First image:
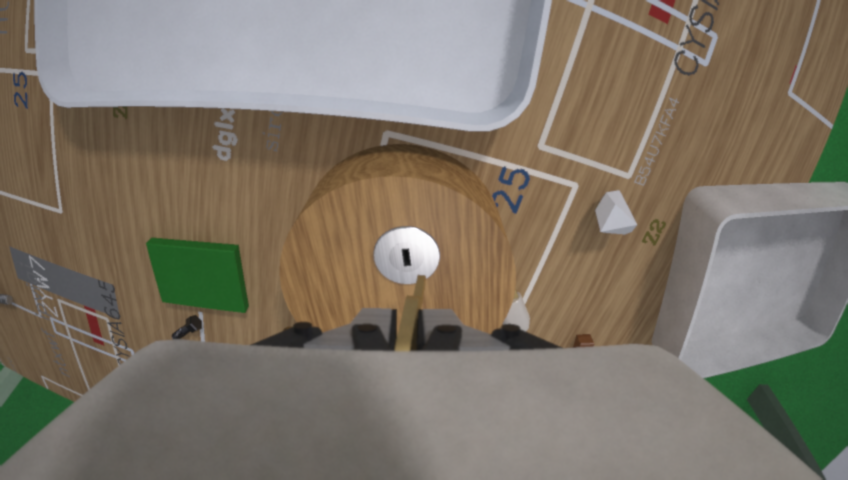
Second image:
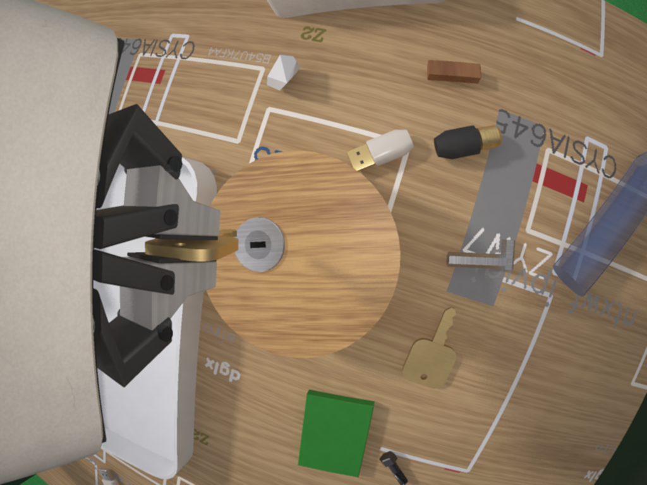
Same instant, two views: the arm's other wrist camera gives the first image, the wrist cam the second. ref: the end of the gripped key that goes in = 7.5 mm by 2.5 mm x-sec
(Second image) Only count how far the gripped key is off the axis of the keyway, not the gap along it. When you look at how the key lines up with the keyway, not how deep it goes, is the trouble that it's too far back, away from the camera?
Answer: Yes
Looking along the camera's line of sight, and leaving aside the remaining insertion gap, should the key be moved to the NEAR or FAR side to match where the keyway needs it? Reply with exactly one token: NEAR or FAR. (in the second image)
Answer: NEAR
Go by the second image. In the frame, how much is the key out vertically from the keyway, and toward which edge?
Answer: 6.7 mm, toward the top edge
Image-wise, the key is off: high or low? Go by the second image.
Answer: High
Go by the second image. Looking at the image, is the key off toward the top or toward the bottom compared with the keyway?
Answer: It's off toward the top of the image.
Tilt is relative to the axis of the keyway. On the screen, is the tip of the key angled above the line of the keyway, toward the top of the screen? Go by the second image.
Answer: Yes
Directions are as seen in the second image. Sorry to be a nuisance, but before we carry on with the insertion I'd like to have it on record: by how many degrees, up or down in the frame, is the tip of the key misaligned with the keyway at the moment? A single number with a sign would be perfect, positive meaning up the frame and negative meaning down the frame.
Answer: +6.2°
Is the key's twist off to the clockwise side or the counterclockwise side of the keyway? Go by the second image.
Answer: clockwise
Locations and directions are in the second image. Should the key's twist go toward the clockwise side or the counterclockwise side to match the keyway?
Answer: counterclockwise
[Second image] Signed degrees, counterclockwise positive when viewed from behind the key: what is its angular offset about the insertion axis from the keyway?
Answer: -7.4
